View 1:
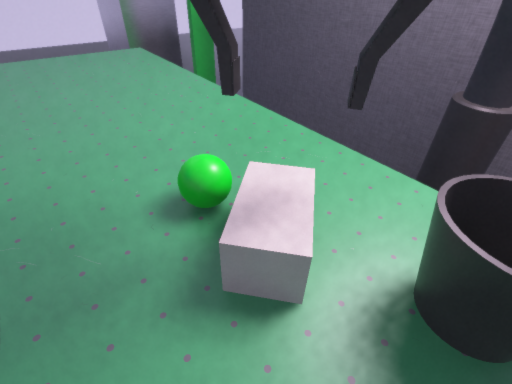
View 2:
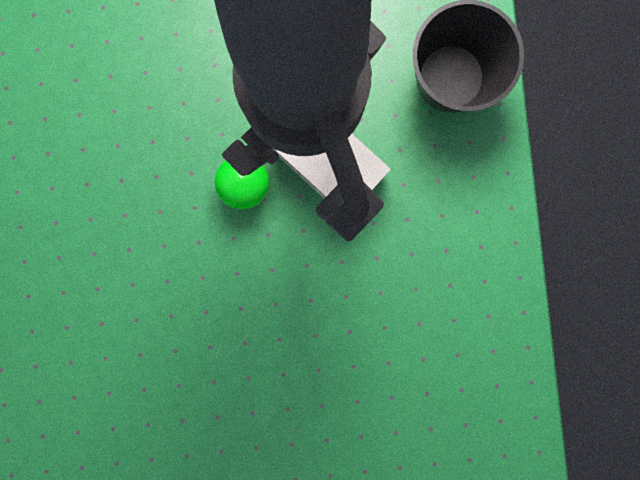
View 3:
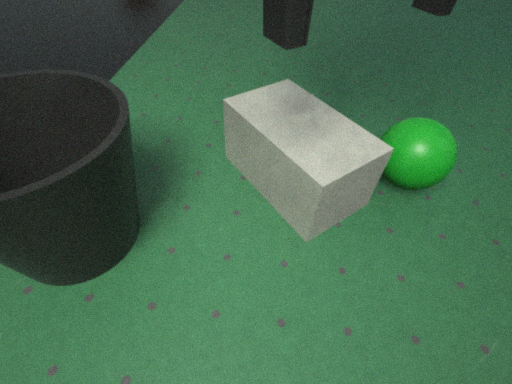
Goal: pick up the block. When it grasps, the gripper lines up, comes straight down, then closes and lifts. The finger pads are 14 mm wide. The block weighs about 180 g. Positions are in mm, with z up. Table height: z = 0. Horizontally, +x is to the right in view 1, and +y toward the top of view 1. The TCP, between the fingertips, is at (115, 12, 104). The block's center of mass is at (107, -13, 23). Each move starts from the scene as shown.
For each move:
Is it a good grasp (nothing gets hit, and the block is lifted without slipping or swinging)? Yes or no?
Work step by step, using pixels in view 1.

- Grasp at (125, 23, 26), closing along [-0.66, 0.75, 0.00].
Open fingertips: (265, 172) and (327, 211)
Their height above the table: 26 mm
Way in: clear.
The fingers overlap it by 19 mm from their tips.
They meet a corner or a slope.
That's too steep for friction to hold.
Answer: No

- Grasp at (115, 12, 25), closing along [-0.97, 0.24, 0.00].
Open fingertips: (239, 192) and (324, 207)
Their height above the table: 25 mm
Way in: clear.
The fingers overlap it by 20 mm from their tips.
Width at the pads: 51 mm
Once gripped, the pads press on it head-on.
Weight: about 180 g
Center of mass: (272, 224), 26 mm horizontally from the middle of where it's gripped
The pads can hold that.
Answer: Yes
